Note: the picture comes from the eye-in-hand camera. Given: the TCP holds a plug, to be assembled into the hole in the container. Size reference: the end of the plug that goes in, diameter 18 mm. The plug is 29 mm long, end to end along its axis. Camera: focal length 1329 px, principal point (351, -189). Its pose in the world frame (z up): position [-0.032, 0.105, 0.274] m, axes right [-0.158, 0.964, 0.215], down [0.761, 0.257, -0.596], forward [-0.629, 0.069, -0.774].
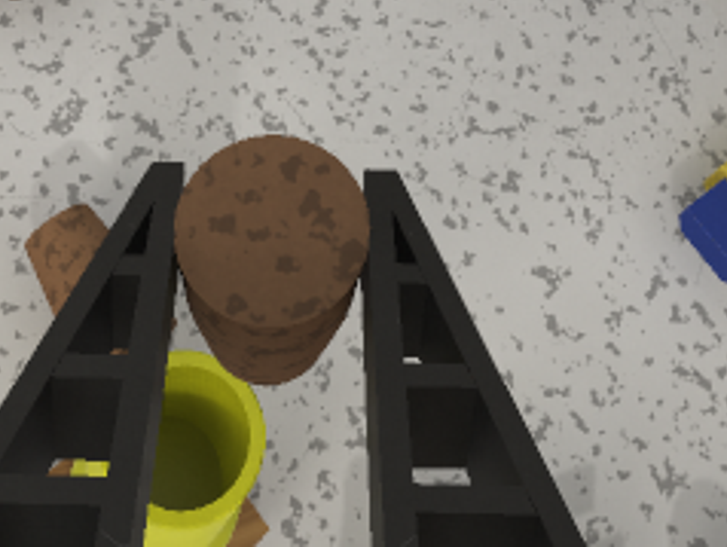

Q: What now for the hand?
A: Swing the plug's tail end 9° to the right, pivoting on its tip. Move the plug 4.2 mm to the left and 2.8 mm toward the bottom of the picture. Then push it straight in.
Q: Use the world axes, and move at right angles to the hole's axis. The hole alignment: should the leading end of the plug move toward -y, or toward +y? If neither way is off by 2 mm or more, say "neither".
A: -y
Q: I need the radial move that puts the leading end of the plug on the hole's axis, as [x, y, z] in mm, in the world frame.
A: [3.5, -3.7, 0.0]
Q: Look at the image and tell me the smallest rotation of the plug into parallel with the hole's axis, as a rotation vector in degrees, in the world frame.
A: [-9, -1, 0]
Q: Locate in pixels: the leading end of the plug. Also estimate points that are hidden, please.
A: (268, 319)
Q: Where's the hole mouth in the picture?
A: (183, 436)
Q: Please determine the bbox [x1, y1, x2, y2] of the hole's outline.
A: [115, 365, 250, 511]
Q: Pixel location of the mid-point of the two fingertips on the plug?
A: (273, 200)
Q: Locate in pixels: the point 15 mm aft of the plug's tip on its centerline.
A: (270, 275)
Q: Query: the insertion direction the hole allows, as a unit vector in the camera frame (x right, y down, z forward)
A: [-0.21, 0.60, 0.77]
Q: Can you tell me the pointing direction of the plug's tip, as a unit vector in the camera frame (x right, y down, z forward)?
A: [-0.06, 0.61, 0.79]
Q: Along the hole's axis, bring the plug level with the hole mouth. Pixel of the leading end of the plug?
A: (214, 416)
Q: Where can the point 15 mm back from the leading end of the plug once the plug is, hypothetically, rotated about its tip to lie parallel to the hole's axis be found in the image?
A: (291, 277)
